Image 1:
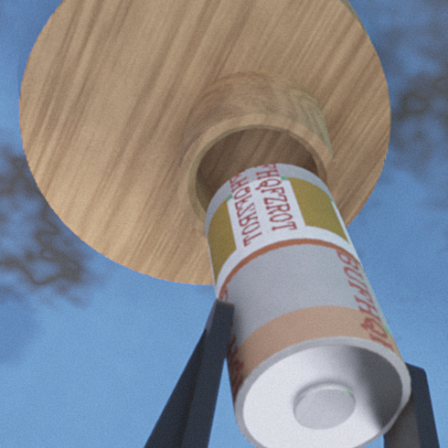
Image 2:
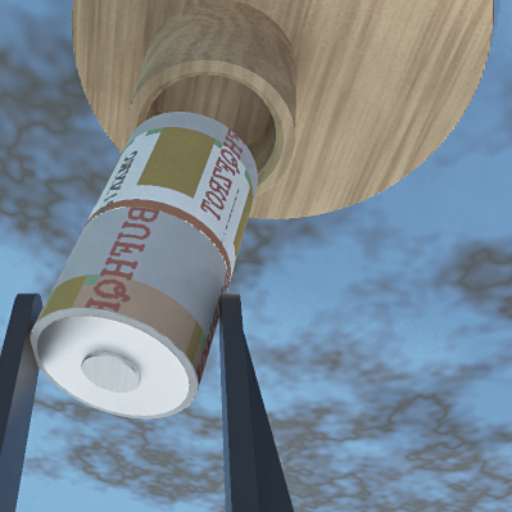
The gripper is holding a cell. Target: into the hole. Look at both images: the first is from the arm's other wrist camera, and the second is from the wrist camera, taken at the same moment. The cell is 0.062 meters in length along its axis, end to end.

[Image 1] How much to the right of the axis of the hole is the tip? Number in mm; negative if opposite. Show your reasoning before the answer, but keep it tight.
Tip at [270, 219], hole at [257, 188]
Gap along the axis ≈ 13.7 mm
Pushed straight in, it lands at [268, 192]
Its miss has a component of 10.6 px to the right
Scale that way ≈ 3.74 px/mm
Offset = 10.6 / 3.74 = 2.8 mm
Final answer: 2.8
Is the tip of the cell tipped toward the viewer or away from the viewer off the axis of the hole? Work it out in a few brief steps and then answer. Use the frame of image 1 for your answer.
If it were straight, the cell would be seen about 33° from end-on
It's seen about 35° from end-on
Its back end leans 35 - 33 = 2° away from the viewer, so its tip points toward the viewer
Final answer: toward
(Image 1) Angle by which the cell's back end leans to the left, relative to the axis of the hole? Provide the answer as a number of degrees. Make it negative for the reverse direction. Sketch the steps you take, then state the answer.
Tip at [270, 219]
50 mm back along its center line: [311, 361]
If it were straight, that would be at [279, 357]
The difference has a component of 31.5 px to the right
At about 5.13 px/mm, that's 31.5 / 5.13 = 6.1 mm
Its back end leans asin(6.1 / 50) = 7° that way, so its tip points to the left
Final answer: -7
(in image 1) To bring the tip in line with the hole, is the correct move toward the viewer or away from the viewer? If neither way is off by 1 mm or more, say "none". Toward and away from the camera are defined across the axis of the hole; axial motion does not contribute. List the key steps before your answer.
Image 1: tip at [270, 219], hole at [257, 188]
Image 2: tip at [190, 171], hole at [209, 140]
Let g be the gap along the axis, d the offset away from image 1's camera, and s the offset to the right in image 1
s ≈ 2.8 mm
In image 1 it looks 8.1 mm out along the axis: 0.5 g + 0.86 d - 0.01 s = 8.1
In image 2 it looks 7.9 mm out along the axis: 0.57 g - 0.72 d + 0.4 s = 7.9
Solving: g = 13.7 mm, d = 1.5 mm
Final answer: toward
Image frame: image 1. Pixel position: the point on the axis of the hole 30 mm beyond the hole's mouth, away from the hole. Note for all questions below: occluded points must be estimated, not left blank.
[260, 252]
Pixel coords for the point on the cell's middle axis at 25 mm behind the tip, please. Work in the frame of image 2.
[163, 241]
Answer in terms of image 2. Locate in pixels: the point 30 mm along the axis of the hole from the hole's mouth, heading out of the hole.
[196, 217]
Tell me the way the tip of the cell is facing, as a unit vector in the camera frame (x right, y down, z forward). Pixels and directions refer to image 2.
[0.24, -0.75, 0.61]
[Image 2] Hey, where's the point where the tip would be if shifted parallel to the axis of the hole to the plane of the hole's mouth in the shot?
[196, 138]
